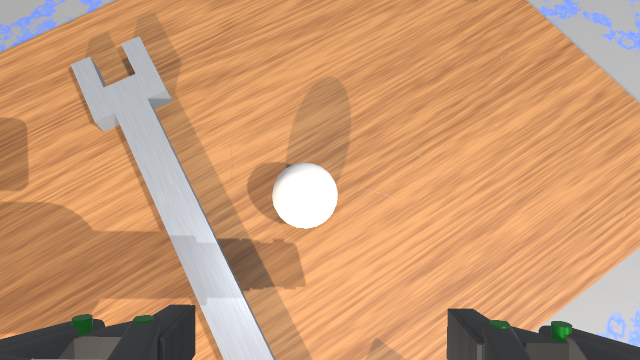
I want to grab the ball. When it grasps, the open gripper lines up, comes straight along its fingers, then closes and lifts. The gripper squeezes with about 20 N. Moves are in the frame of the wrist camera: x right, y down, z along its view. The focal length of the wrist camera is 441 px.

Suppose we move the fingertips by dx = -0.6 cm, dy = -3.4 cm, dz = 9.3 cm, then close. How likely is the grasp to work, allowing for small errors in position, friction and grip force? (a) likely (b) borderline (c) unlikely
a

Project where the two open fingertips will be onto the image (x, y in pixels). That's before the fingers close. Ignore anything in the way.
(236, 200) and (381, 201)

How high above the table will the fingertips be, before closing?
1.3 cm

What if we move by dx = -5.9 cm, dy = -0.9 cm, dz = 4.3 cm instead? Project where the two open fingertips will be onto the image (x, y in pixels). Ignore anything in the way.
(73, 270) and (261, 272)

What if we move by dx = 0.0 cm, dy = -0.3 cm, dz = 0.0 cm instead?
(195, 318) and (446, 322)

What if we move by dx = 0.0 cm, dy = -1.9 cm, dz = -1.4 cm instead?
(178, 276) and (460, 280)

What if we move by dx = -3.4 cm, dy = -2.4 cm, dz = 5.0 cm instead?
(146, 227) and (327, 229)

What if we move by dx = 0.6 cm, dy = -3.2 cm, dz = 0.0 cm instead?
(217, 219) and (468, 222)

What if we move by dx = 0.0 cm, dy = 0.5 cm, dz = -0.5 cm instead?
(190, 354) and (451, 358)
